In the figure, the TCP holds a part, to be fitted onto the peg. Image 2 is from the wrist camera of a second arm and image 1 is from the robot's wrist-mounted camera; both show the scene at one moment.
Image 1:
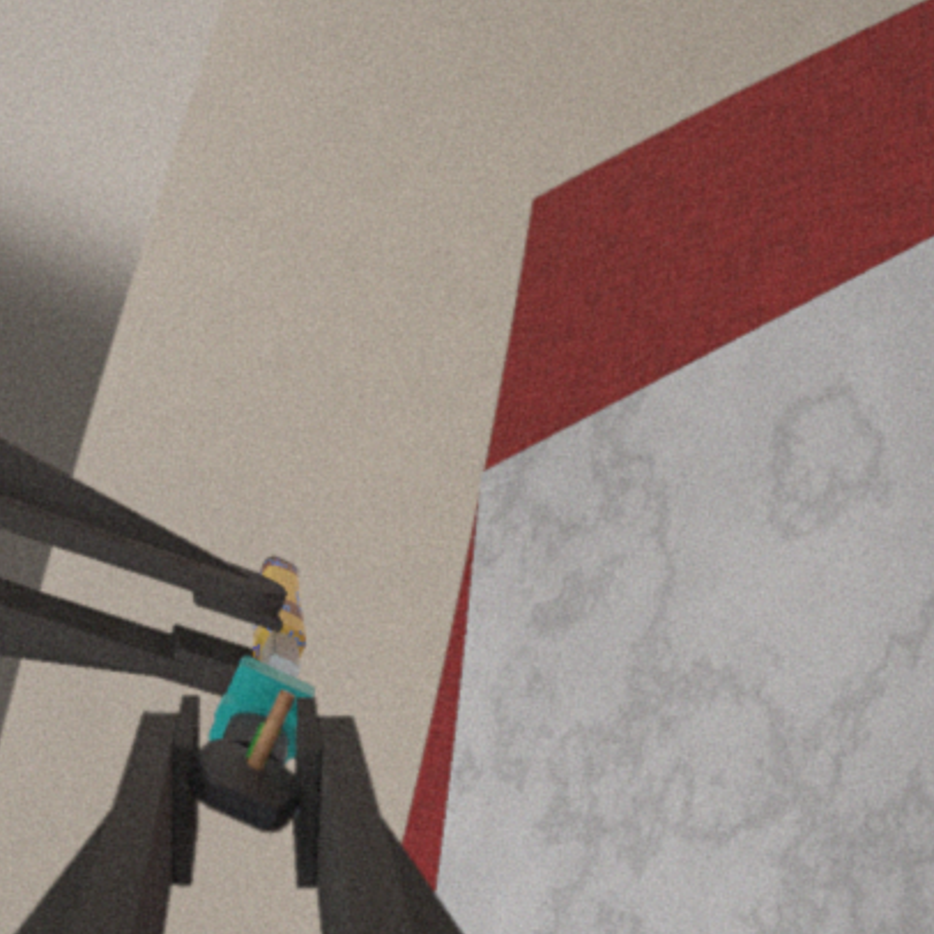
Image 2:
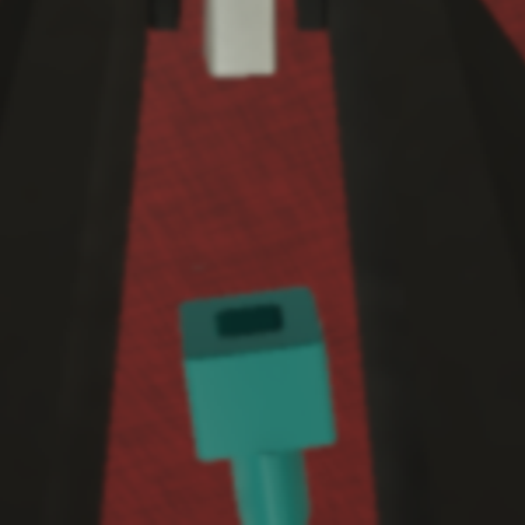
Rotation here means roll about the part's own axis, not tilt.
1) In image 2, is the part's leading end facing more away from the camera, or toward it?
Toward

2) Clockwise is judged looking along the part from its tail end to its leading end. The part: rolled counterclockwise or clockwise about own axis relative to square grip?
Clockwise
